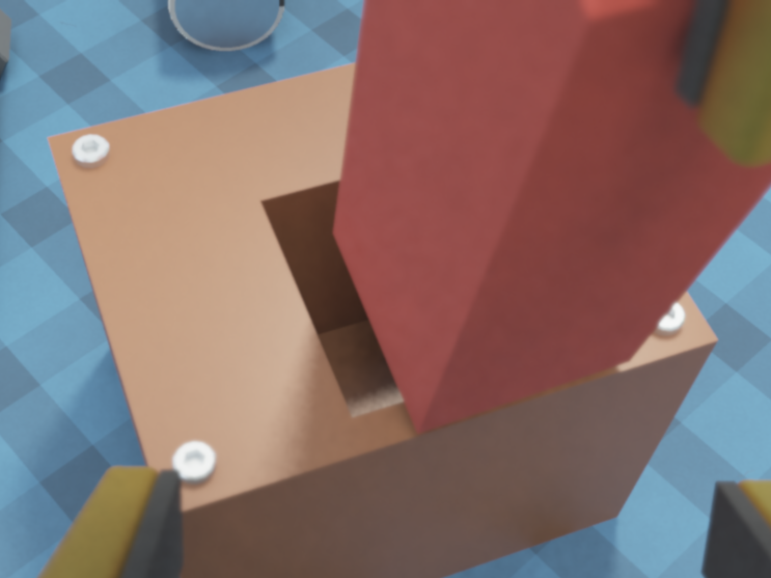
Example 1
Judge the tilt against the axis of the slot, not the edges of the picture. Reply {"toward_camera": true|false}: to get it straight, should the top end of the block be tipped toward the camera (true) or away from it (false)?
{"toward_camera": false}
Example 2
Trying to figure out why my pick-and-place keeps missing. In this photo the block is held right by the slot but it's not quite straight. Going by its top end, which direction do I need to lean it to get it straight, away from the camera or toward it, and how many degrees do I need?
Away from the camera, 9°
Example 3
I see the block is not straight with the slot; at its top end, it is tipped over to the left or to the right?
It is tipped to the right.
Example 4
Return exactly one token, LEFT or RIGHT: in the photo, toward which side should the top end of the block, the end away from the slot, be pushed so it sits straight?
LEFT
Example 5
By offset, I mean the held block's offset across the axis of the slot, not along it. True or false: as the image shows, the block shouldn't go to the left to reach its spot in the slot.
False
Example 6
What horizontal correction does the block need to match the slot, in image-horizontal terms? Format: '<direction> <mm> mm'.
left 7.0 mm
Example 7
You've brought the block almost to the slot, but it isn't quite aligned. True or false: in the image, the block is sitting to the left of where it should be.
False
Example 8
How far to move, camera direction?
7.0 mm away from the camera.
